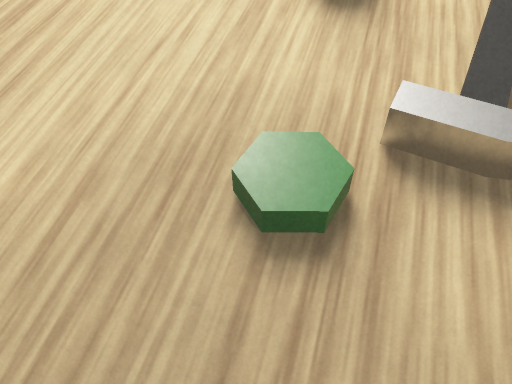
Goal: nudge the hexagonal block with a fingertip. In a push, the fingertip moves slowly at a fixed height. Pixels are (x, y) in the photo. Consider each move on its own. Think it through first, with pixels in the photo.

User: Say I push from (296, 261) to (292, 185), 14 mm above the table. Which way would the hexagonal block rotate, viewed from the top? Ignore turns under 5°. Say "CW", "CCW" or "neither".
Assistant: Center of mass: (291, 179)
The line of the push goes through the center of mass.
That leaves almost no lever to turn it.
Answer: neither

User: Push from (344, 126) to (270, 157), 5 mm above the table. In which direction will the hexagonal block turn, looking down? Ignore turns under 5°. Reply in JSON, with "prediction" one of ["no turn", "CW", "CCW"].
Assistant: Center of mass: (291, 179)
Looking along the push, its line passes 23 mm right of the center of mass.
Pushing on the right turns it counterclockwise.
Answer: {"prediction": "CCW"}

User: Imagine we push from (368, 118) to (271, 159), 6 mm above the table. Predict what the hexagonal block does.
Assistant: Center of mass: (291, 179)
Looking along the push, its line passes 21 mm right of the center of mass.
Pushing on the right turns it counterclockwise.
Answer: It slides, and turns counterclockwise by about 40° (seen from above).

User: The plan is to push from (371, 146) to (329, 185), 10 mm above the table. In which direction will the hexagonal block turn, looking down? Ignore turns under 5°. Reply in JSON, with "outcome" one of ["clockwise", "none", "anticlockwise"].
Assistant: Center of mass: (291, 179)
Looking along the push, its line passes 17 mm left of the center of mass.
Pushing on the left turns it clockwise.
Answer: {"outcome": "clockwise"}

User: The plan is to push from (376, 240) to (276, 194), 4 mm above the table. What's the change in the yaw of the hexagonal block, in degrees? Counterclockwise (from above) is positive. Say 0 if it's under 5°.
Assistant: Center of mass: (291, 179)
Looking along the push, its line passes 10 mm left of the center of mass.
Pushing on the left turns it clockwise.
Answer: -47

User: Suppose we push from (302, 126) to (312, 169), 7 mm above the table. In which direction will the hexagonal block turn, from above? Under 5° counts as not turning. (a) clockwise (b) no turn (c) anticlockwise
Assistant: Center of mass: (291, 179)
Looking along the push, its line passes 13 mm left of the center of mass.
Pushing on the left turns it clockwise.
Answer: a
